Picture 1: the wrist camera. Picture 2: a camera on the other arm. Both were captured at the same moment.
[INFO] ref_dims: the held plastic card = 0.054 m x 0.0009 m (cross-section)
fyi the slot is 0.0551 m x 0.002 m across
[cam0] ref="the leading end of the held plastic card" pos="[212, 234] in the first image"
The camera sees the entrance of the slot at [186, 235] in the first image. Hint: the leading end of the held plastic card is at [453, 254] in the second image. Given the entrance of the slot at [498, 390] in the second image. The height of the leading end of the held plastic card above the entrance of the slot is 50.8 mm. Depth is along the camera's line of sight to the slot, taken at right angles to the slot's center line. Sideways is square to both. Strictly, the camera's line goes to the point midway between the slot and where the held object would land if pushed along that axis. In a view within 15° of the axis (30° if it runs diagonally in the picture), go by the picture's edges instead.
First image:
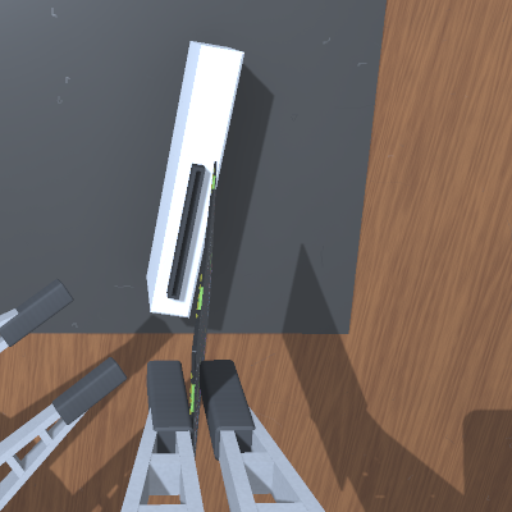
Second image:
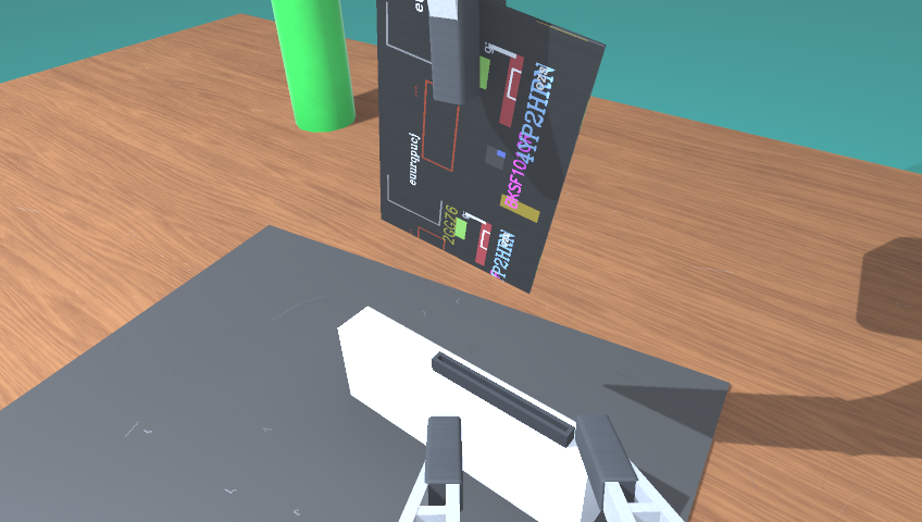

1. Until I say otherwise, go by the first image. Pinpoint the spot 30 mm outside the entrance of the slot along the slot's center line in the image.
[194, 261]

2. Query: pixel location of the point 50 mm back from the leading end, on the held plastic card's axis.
[201, 335]

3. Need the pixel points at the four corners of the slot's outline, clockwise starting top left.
[196, 171], [201, 172], [176, 295], [171, 294]

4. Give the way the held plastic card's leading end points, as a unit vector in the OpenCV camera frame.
[0.16, -0.49, 0.86]

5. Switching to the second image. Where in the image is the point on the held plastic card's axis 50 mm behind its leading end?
[468, 132]

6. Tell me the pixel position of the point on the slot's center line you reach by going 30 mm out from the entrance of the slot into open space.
[499, 327]

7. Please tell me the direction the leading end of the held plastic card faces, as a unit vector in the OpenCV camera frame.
[-0.09, 0.61, 0.79]

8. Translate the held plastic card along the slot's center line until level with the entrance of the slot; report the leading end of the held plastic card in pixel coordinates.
[458, 367]

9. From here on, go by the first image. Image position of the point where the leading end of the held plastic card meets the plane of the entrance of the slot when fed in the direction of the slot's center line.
[194, 193]

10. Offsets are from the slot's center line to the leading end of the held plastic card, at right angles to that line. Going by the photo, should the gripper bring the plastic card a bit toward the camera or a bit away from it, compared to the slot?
A bit away from the camera, 16 mm.

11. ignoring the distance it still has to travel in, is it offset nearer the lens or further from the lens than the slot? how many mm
nearer the lens, 16 mm

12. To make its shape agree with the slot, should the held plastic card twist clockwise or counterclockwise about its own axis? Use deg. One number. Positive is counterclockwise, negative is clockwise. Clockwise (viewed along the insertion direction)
-9.5

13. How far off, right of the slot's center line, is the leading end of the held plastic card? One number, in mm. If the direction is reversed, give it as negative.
9

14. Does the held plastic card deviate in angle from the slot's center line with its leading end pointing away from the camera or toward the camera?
Toward

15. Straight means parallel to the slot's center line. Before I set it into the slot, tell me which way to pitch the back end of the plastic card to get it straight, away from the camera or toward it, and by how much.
Toward the camera by 9.4°

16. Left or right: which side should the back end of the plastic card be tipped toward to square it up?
Right

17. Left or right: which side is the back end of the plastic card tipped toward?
Left

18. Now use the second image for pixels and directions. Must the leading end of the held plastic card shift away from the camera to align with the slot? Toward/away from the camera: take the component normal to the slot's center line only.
No

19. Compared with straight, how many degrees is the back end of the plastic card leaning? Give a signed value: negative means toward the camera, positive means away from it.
-15.8°

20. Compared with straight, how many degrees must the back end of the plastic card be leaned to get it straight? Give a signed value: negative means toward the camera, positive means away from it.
+15.8°

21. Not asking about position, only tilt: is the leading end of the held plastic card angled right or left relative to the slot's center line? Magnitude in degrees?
Left, 6.8°

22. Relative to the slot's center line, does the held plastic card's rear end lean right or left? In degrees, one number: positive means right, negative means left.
6.8
